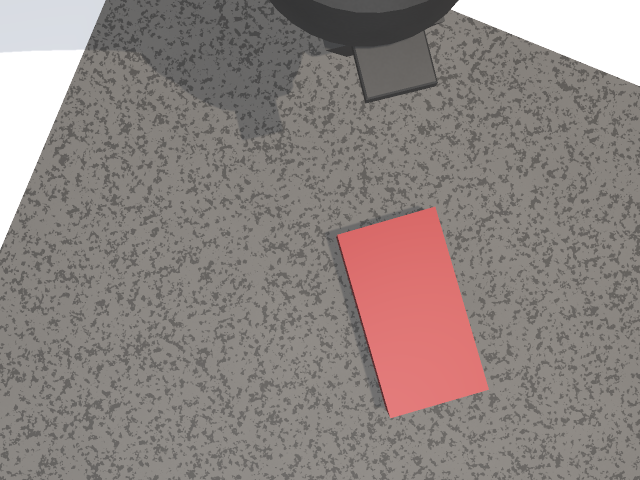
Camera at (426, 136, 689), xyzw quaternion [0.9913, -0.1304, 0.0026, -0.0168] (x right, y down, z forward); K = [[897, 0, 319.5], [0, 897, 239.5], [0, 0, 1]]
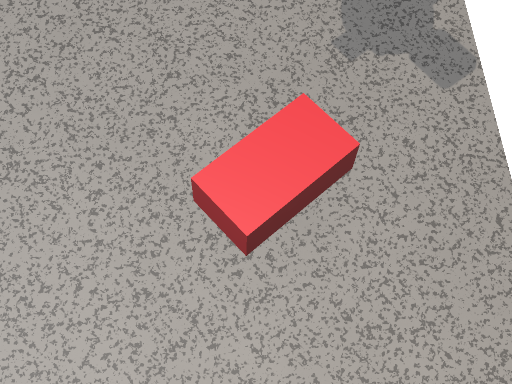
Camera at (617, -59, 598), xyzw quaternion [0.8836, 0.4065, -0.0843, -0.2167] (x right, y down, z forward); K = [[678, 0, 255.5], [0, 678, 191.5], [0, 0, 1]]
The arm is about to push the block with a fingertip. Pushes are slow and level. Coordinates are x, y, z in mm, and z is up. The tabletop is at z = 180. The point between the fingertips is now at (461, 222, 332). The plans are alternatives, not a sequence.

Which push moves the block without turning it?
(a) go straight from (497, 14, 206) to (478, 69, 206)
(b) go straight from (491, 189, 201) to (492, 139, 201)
(a)

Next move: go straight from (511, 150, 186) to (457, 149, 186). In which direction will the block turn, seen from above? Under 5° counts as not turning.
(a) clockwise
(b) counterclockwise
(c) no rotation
b

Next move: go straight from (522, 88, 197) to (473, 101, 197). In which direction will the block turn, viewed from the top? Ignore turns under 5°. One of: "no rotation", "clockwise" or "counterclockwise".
no rotation

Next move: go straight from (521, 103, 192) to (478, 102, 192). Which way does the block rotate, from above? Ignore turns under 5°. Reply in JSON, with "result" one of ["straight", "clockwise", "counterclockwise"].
{"result": "straight"}

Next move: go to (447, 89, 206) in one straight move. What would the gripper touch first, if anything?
The block

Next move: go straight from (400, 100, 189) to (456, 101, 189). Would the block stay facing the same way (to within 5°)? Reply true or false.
true
